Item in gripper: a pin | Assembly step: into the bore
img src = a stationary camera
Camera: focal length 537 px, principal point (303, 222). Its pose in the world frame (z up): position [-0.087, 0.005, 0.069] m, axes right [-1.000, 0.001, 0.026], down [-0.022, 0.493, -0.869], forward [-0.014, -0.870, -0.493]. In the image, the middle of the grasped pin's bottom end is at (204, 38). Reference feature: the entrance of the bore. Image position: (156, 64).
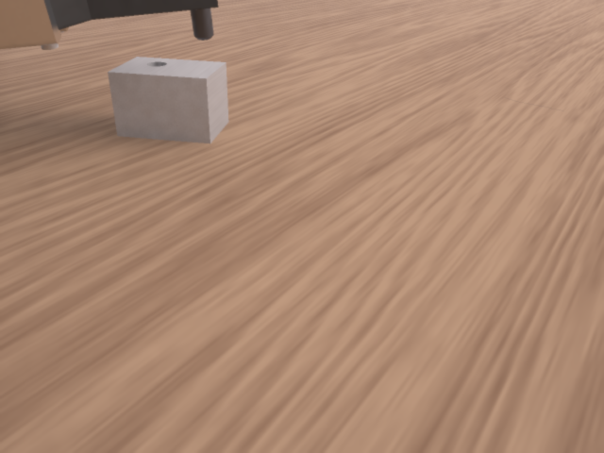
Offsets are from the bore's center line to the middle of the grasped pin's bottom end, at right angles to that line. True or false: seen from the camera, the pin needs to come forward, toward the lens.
False

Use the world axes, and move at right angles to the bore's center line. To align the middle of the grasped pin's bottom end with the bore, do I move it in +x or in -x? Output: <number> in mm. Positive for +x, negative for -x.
18.5

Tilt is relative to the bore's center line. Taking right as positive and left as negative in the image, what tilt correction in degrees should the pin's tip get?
-5°

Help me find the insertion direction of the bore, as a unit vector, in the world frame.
[0.00, 0.00, -1.00]

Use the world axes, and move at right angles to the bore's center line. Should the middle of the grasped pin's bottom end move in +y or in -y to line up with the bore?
-y

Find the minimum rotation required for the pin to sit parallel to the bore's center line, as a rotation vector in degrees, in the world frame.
[7, -3, 0]

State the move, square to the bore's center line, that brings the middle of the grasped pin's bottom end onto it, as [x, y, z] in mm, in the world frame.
[18.5, -6.4, 0.0]
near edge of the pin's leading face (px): (204, 40)
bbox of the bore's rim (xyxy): [146, 61, 166, 66]
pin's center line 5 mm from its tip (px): (202, 22)
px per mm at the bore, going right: 2.9
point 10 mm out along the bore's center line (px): (153, 34)
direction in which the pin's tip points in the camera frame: [0.03, 0.80, 0.60]
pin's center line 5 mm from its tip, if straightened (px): (203, 22)
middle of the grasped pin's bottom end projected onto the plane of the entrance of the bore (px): (206, 70)
